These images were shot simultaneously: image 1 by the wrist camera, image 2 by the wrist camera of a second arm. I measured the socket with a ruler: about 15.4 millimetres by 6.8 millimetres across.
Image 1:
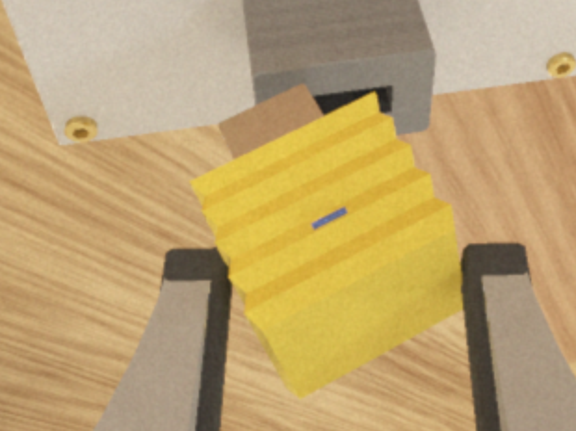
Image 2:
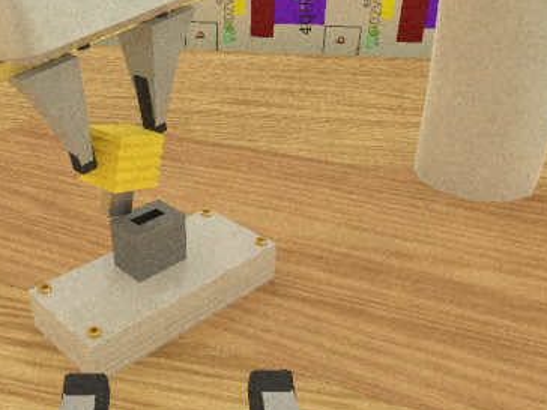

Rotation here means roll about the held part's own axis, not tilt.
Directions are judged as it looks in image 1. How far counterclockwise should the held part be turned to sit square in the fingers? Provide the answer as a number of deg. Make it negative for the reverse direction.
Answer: -10.1
